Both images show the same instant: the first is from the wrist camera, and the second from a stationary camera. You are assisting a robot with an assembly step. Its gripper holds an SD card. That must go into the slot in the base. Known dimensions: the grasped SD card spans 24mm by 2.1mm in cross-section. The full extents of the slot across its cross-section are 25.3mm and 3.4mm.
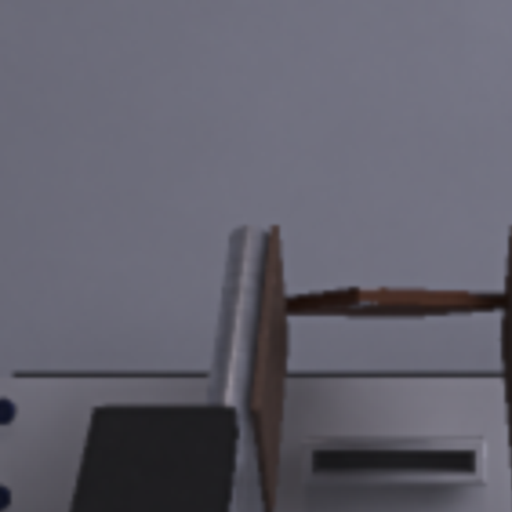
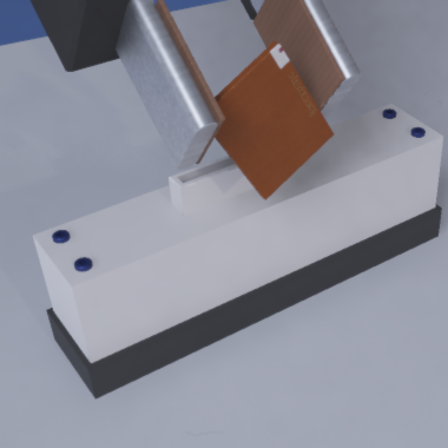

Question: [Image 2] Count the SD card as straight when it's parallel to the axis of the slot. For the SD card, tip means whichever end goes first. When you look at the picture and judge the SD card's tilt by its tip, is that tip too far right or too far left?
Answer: The tip is too far right.
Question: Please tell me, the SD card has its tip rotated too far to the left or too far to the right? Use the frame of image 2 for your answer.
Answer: Too far to the right.
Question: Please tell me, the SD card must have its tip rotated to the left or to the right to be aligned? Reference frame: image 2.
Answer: To the left.
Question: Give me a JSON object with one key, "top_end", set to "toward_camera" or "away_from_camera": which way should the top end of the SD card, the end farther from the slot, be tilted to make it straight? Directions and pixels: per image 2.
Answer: {"top_end": "away_from_camera"}
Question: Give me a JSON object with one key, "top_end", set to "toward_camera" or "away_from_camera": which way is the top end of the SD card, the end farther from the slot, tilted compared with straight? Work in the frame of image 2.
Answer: {"top_end": "toward_camera"}
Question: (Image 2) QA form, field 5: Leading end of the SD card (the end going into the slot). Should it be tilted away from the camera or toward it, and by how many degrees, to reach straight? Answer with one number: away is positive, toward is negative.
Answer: -14.7°
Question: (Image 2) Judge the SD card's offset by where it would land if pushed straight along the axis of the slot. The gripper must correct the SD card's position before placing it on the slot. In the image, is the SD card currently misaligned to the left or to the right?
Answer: To the right
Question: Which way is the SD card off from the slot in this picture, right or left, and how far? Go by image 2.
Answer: Right, 20 mm
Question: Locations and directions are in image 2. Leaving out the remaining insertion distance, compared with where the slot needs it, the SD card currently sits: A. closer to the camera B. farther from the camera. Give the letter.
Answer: A
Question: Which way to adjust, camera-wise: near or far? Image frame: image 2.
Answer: Far.
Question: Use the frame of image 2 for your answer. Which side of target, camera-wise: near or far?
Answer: Near.
